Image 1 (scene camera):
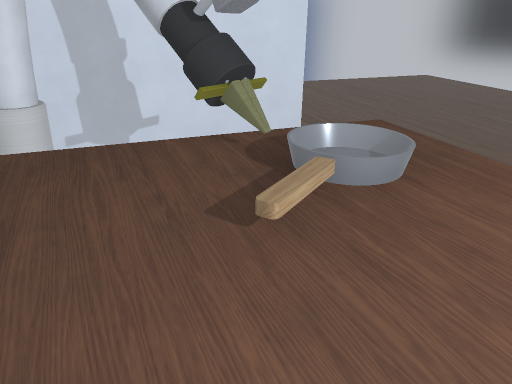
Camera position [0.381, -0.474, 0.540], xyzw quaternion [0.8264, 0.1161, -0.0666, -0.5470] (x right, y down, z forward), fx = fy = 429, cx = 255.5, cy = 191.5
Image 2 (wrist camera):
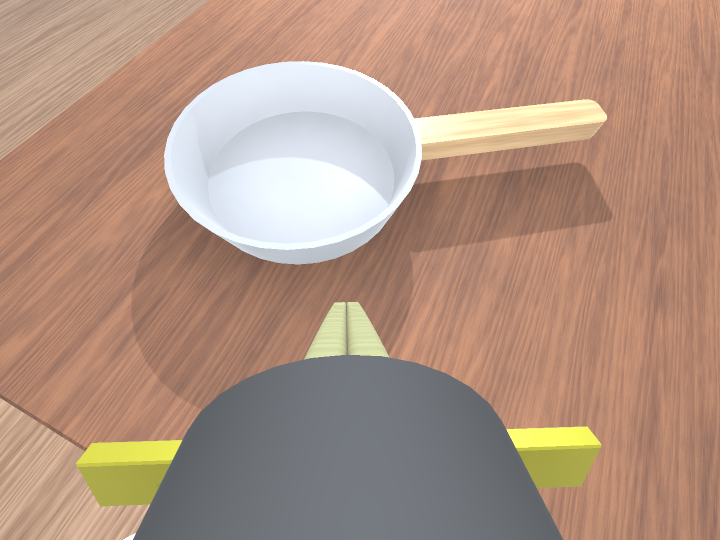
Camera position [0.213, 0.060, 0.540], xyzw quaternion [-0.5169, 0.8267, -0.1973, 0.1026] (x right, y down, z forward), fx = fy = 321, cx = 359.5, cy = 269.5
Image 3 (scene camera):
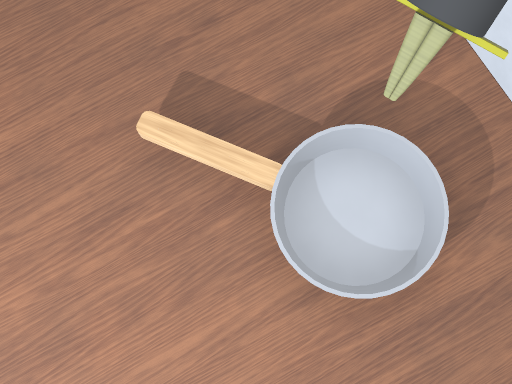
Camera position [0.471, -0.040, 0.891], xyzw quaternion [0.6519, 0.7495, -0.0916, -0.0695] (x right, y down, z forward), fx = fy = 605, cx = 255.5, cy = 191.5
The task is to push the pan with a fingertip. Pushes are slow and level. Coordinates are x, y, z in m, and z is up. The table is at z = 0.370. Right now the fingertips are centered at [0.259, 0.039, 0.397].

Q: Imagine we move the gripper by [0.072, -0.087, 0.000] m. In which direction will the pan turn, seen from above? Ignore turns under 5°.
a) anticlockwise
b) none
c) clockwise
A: a

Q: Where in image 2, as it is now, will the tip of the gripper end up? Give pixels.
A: [424, 145]

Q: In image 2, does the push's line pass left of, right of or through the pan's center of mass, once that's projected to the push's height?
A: Right of it

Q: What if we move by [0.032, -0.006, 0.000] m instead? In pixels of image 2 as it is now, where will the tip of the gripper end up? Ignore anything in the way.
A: [330, 246]

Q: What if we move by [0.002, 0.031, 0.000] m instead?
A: [282, 329]

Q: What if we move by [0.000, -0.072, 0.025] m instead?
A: [491, 220]
